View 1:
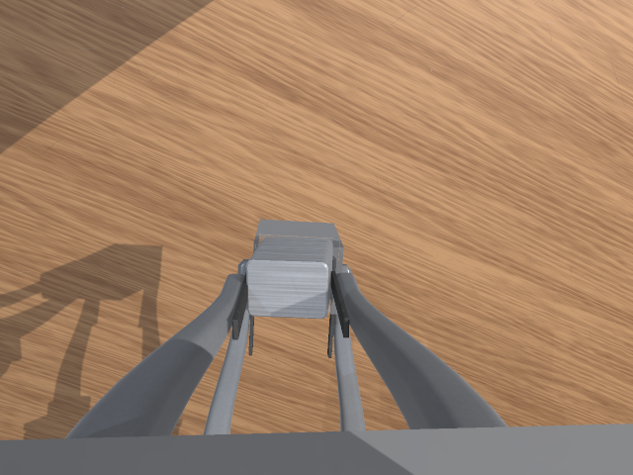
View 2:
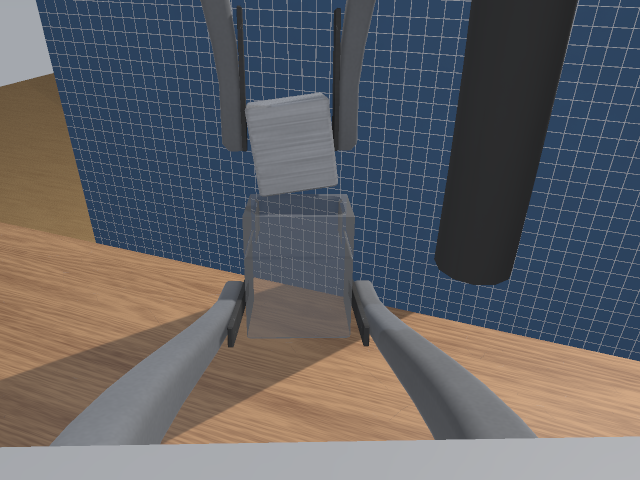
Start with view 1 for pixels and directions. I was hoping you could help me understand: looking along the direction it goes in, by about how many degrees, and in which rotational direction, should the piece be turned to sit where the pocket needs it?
4° clockwise
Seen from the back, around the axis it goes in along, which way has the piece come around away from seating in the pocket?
Counterclockwise
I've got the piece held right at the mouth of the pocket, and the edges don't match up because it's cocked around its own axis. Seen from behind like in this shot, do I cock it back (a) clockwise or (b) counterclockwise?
a
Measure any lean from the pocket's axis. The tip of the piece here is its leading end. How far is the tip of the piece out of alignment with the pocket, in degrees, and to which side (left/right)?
8 degrees, right
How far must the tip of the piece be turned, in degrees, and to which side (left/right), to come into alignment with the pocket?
8 degrees, left
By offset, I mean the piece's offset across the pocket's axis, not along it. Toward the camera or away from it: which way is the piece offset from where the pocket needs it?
Toward
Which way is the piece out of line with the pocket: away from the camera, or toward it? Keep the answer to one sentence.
It is out of line toward the camera.
